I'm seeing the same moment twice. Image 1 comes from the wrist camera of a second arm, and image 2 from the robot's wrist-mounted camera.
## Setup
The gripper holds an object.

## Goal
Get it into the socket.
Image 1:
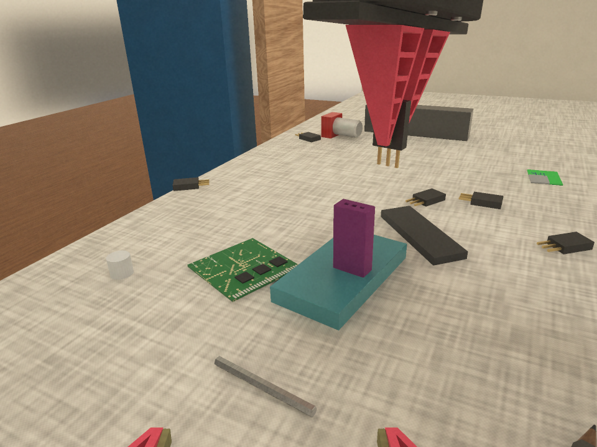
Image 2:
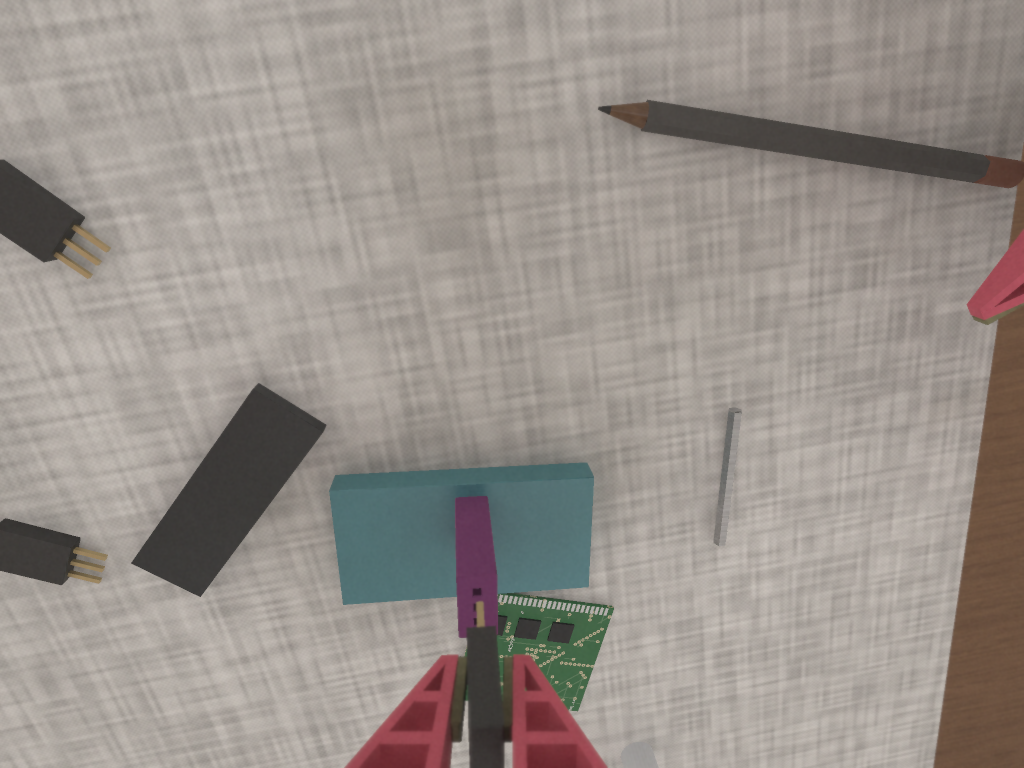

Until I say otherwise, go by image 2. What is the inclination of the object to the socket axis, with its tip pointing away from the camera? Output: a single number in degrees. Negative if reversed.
1

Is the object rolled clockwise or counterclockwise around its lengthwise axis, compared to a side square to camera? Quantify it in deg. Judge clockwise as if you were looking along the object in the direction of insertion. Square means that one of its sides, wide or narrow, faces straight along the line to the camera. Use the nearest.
1 degree clockwise

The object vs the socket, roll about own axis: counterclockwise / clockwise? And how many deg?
0 degrees

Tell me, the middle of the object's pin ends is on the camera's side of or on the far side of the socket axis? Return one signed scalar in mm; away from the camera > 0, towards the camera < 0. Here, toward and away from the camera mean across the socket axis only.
-19.0

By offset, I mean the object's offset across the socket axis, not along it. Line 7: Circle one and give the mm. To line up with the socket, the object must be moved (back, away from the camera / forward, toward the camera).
Back, away from the camera, 19.0 mm
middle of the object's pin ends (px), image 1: (387,165)
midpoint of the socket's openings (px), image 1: (354,205)
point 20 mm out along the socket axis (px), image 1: (355,172)
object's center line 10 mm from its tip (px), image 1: (389,147)
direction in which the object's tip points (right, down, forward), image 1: [0.01, 0.90, 0.44]
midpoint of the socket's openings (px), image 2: (477,607)
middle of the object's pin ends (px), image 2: (480,622)
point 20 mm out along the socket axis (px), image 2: (481,662)
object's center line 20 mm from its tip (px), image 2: (483,694)
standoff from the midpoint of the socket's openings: 27.6 mm
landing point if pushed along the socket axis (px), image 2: (475,550)
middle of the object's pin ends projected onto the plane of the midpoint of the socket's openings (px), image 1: (384,212)
